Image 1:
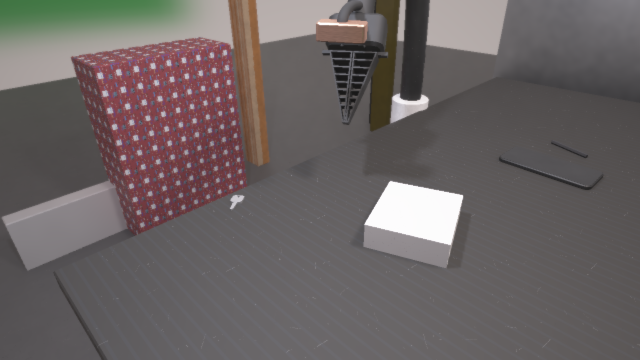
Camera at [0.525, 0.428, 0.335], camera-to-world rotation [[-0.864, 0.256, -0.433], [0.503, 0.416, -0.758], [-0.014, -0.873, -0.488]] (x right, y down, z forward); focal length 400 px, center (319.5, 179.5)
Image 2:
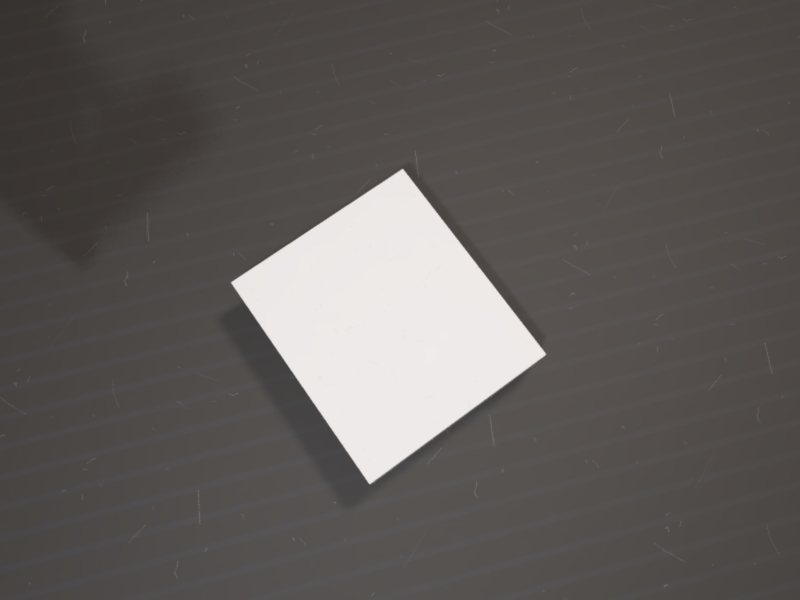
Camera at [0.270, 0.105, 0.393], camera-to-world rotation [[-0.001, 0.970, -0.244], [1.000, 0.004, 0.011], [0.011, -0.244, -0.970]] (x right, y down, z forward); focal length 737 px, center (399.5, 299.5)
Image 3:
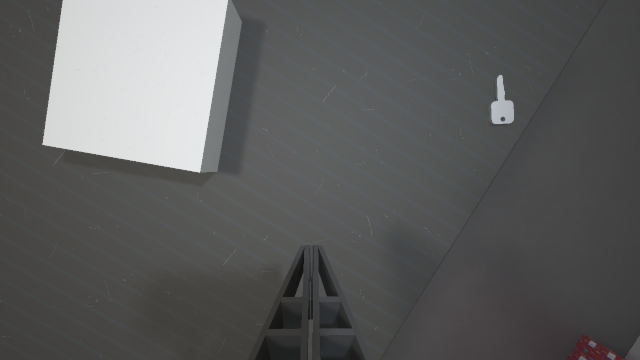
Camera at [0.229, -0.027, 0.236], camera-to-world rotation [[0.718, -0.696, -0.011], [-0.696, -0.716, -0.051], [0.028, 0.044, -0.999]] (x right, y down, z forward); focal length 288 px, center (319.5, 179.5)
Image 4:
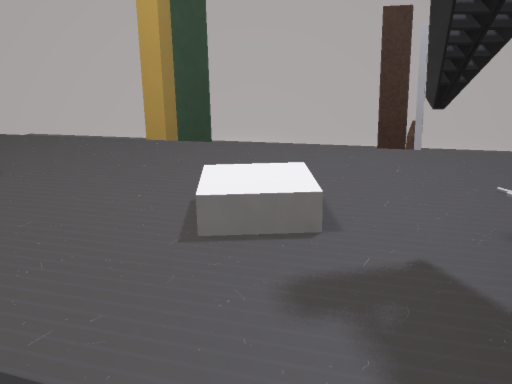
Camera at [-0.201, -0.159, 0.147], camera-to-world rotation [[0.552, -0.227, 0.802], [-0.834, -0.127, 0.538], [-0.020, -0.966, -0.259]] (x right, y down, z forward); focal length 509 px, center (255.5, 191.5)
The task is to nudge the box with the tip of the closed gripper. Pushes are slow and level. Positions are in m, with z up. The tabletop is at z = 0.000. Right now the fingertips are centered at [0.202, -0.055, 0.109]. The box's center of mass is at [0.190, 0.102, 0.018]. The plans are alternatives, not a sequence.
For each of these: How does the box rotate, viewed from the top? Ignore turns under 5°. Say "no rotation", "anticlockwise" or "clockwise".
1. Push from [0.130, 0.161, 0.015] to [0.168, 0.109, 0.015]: anticlockwise
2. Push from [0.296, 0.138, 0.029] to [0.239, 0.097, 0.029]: clockwise
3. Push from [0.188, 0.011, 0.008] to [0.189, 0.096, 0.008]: clockwise
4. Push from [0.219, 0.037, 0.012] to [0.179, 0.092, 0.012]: clockwise
